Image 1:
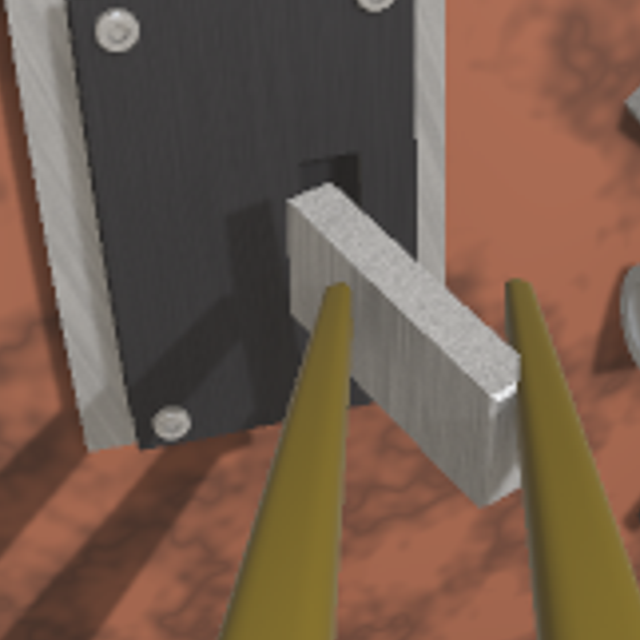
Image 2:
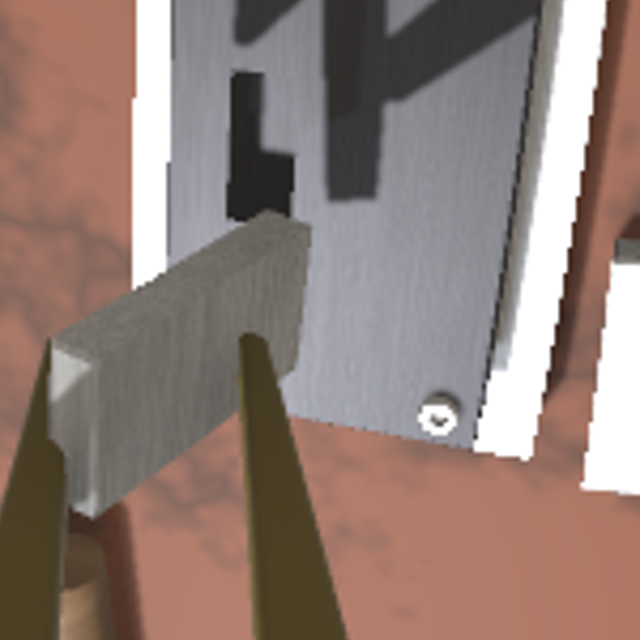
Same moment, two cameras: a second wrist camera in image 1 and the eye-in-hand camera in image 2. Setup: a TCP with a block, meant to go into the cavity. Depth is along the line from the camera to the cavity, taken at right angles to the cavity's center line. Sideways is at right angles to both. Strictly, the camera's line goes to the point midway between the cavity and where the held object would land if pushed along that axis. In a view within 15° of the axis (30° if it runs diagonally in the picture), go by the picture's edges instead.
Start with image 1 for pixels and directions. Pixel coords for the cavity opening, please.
(332, 220)
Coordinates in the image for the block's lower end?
(307, 246)
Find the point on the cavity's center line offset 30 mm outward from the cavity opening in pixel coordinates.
(398, 357)
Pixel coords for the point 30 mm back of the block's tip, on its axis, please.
(455, 392)
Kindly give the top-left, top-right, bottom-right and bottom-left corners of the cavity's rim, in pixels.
(298, 162), (360, 151), (364, 275), (306, 286)
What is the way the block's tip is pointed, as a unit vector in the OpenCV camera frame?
[-0.59, -0.44, 0.68]
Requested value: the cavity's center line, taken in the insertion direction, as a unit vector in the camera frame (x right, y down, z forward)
[-0.30, -0.44, 0.85]
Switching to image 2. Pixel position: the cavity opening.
(261, 151)
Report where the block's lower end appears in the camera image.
(285, 288)
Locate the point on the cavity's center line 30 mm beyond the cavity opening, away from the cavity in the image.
(192, 275)
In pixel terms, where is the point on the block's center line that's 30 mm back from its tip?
(129, 392)
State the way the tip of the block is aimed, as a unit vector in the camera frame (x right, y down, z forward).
[0.59, -0.26, 0.76]
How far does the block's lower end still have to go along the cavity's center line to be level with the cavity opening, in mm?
16 mm
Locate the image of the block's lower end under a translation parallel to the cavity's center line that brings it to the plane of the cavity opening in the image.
(315, 221)
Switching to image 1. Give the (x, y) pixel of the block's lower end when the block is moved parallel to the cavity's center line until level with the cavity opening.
(277, 178)
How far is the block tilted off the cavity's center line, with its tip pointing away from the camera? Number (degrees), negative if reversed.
-10.8
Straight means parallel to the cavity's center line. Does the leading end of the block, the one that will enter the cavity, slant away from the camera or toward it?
toward
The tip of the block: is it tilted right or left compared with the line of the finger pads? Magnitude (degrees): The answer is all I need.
left, 36.1°
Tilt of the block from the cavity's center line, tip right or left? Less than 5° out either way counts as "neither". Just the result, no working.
left
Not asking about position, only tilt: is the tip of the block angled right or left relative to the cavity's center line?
left
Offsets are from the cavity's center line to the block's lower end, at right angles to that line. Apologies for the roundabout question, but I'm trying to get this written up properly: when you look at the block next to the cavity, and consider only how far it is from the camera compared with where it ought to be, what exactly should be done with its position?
Move it farther from the camera
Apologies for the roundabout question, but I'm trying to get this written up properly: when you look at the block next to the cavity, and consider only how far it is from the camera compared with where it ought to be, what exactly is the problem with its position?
It's too close to the camera
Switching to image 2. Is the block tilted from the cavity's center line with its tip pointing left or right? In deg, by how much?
right, 19.3°
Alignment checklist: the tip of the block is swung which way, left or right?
right
